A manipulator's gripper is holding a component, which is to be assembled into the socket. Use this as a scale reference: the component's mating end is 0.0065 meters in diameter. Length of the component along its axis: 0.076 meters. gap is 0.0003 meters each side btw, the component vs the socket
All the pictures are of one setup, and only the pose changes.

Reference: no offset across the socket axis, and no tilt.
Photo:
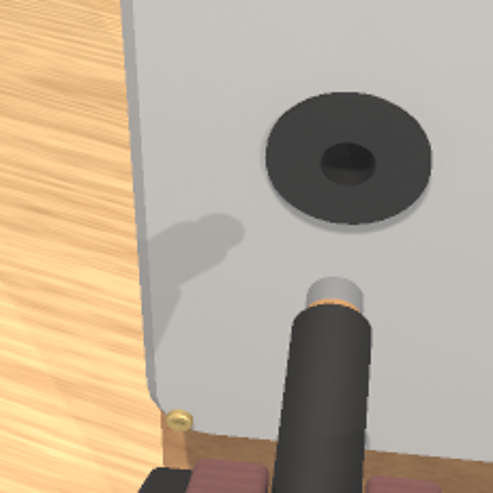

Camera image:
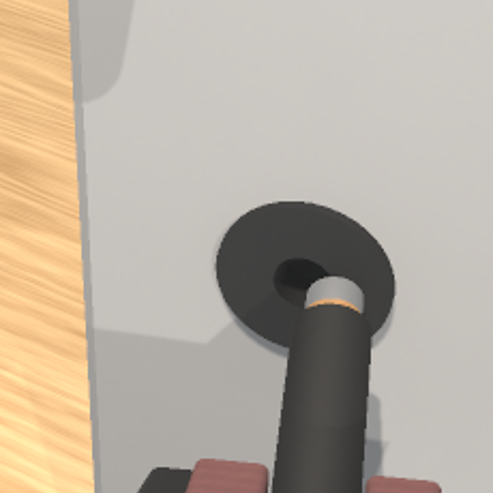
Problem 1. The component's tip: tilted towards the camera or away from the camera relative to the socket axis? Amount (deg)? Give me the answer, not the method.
towards, 6°

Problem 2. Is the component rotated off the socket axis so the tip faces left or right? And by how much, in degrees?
left, 10°

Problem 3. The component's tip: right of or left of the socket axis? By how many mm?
right, 4 mm

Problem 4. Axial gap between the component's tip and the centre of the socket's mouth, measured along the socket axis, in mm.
2 mm

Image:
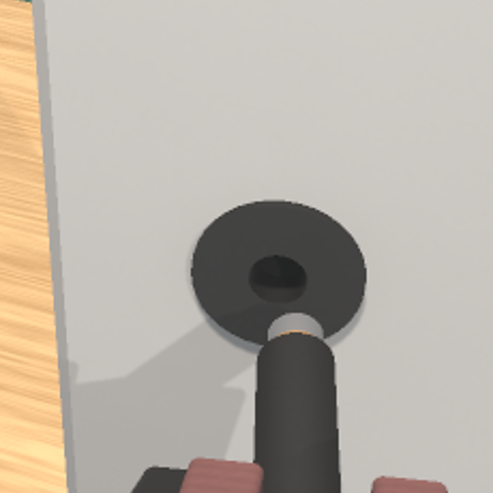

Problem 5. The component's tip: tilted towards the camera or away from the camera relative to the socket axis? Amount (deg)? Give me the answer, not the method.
away, 1°

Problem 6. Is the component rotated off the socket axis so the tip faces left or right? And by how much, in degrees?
left, 5°

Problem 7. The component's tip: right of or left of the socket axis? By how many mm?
right, 3 mm

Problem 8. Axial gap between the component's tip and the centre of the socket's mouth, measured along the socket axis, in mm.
6 mm

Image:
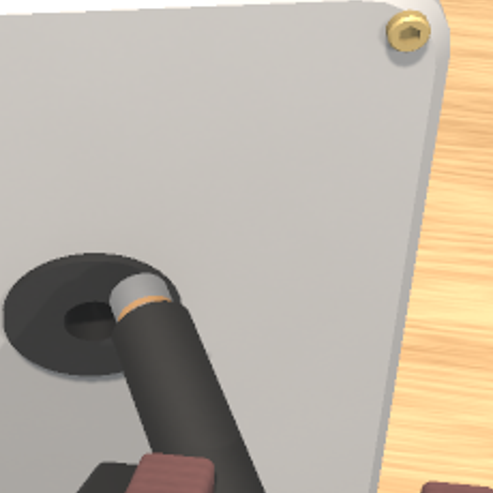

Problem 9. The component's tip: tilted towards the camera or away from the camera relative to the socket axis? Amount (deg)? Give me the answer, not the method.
towards, 1°

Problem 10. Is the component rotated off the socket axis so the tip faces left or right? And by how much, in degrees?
left, 14°

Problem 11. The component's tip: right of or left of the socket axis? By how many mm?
right, 5 mm

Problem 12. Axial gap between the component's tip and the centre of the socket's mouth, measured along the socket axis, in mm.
5 mm

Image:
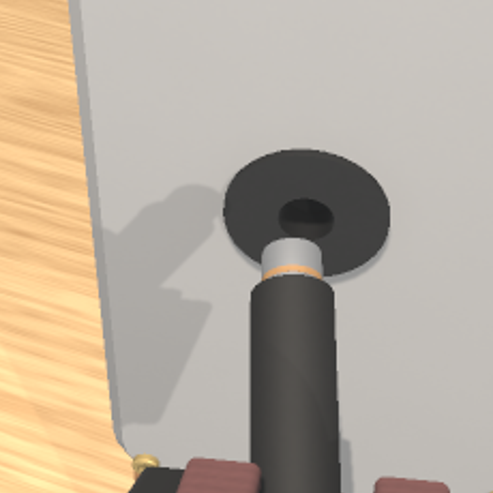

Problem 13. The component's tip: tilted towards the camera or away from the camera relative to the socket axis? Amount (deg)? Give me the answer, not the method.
towards, 12°

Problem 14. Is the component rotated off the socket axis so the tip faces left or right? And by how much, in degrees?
left, 7°

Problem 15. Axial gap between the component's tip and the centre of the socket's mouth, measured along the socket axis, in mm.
18 mm

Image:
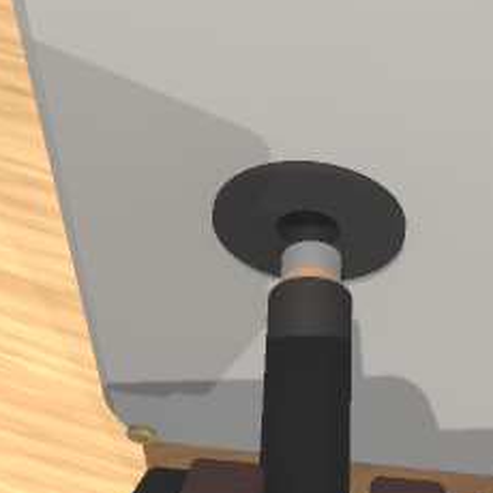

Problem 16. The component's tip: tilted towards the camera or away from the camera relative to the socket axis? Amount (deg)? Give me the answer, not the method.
0°

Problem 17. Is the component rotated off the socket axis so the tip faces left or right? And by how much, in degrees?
left, 4°

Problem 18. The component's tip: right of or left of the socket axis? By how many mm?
right, 1 mm

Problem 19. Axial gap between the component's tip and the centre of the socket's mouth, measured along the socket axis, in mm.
2 mm
